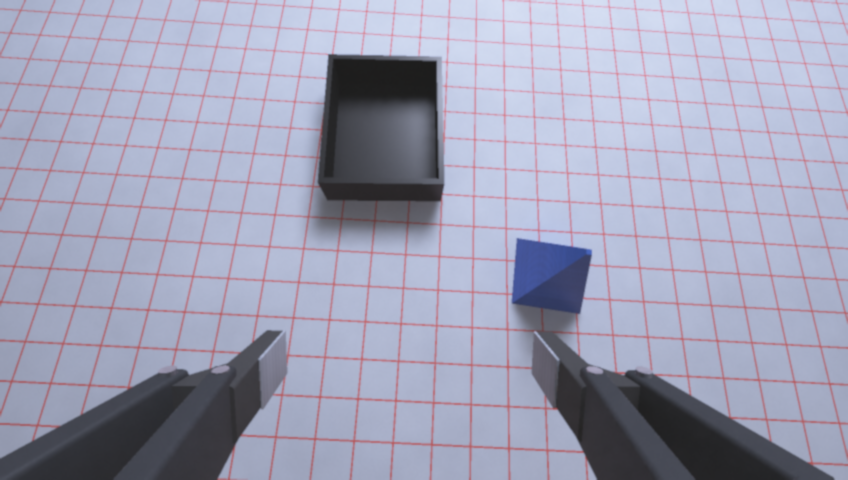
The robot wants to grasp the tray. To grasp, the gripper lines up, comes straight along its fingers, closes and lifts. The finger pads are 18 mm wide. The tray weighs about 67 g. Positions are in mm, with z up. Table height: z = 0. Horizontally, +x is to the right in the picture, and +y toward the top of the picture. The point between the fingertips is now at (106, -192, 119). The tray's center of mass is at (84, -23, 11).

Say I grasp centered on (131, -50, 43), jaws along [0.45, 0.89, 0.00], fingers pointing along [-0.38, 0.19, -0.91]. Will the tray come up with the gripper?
No.
